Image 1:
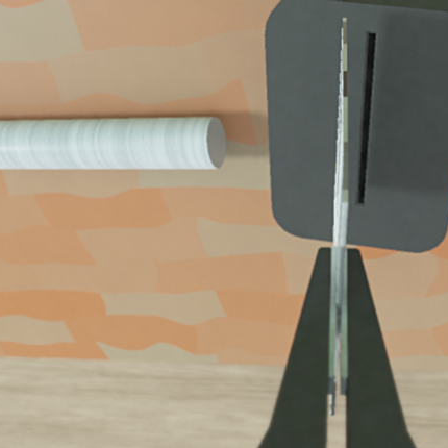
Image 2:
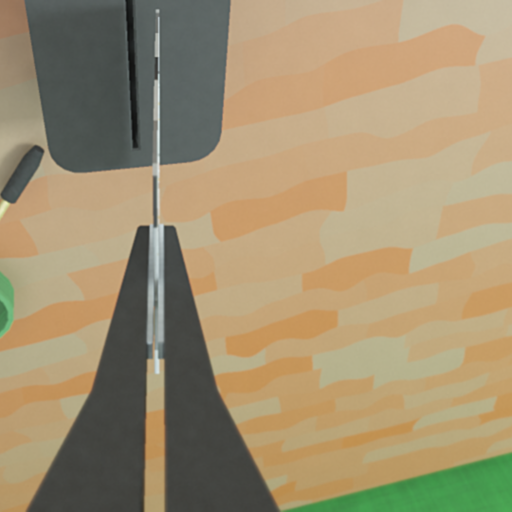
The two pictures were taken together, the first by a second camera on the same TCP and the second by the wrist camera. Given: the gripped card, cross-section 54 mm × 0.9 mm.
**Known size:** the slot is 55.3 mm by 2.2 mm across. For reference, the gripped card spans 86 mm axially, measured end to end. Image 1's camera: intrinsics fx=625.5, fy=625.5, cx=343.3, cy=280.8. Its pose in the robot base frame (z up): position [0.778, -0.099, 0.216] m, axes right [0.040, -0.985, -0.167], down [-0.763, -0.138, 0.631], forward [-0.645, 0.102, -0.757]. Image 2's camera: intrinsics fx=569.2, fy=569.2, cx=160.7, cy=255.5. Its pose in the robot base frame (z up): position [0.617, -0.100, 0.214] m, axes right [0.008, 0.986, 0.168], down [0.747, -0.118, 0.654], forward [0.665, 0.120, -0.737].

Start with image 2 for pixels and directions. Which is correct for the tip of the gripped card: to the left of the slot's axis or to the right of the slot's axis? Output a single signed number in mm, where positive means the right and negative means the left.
4.9
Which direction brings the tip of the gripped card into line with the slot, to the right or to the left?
Left
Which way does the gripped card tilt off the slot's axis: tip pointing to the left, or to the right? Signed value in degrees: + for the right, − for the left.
9
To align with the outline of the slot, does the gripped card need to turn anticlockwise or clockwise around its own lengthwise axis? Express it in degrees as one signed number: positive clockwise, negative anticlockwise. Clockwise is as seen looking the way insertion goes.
-1
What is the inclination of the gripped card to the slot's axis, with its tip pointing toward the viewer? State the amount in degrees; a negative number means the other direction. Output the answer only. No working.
-3
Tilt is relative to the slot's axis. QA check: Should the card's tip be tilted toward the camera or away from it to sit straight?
The tip should be tilted 3° toward the camera.
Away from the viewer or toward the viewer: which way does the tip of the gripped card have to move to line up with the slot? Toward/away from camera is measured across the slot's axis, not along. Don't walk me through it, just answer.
Toward
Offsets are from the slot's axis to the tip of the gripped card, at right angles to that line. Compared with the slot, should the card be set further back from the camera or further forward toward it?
Further forward
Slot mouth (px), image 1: (365, 127)
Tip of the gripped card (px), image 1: (340, 114)
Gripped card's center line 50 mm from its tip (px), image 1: (339, 213)
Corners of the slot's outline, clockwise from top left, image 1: (368, 34), (375, 35), (363, 204), (357, 203)
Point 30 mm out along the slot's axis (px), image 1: (349, 177)
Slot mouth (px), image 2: (132, 72)
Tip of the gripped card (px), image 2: (157, 98)
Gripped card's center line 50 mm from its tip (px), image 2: (157, 188)
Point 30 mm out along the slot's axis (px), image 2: (146, 117)
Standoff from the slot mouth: 6.4 mm
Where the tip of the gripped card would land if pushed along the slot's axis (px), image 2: (154, 89)
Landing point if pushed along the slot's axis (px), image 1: (343, 104)
